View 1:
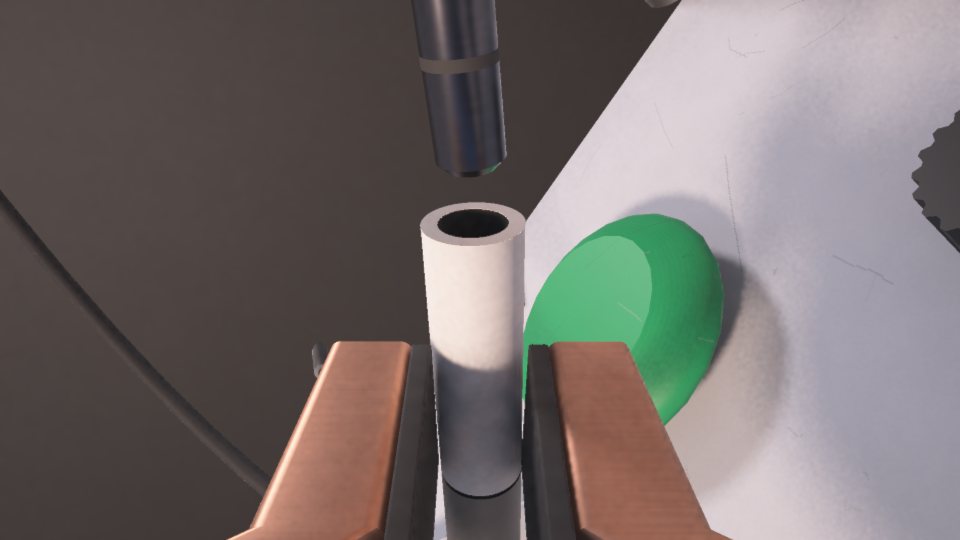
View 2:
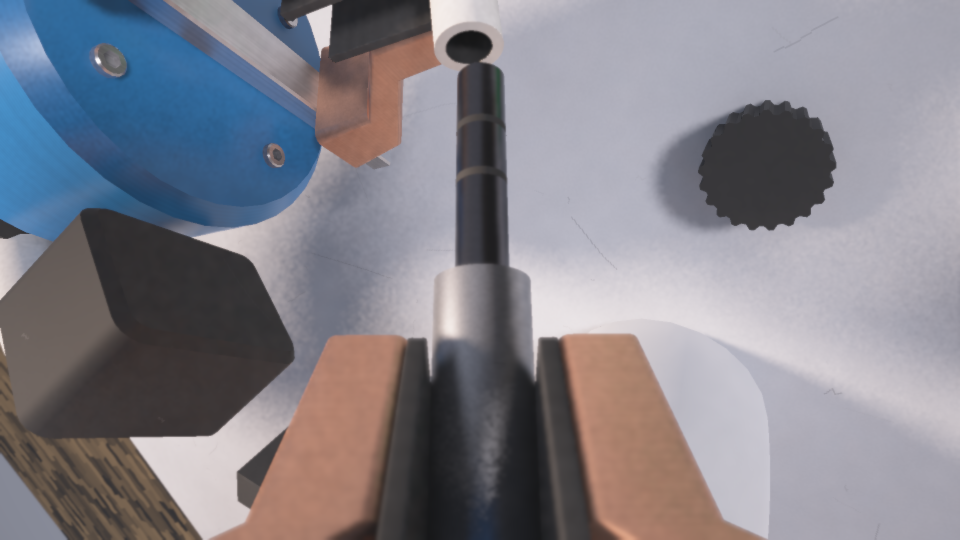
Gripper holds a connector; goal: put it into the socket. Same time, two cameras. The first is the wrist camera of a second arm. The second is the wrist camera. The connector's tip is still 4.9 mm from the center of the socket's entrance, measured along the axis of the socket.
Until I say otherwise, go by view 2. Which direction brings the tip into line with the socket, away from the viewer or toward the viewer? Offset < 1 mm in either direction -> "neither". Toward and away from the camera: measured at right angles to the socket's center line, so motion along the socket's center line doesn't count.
neither

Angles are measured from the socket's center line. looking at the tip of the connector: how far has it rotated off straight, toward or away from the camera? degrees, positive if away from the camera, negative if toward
+2.5°

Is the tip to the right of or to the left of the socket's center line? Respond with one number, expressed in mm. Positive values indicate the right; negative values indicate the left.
1

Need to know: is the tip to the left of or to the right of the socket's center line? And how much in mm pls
1 mm right
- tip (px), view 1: (471,167)
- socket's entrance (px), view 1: (473,223)
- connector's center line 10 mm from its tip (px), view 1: (458,50)
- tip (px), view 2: (480,73)
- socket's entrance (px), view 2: (469,47)
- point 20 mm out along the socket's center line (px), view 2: (483,174)
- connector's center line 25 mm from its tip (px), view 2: (482,242)
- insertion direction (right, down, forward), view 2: [-0.10, -0.94, 0.34]
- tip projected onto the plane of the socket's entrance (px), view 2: (477,44)
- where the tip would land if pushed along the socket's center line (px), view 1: (473,217)
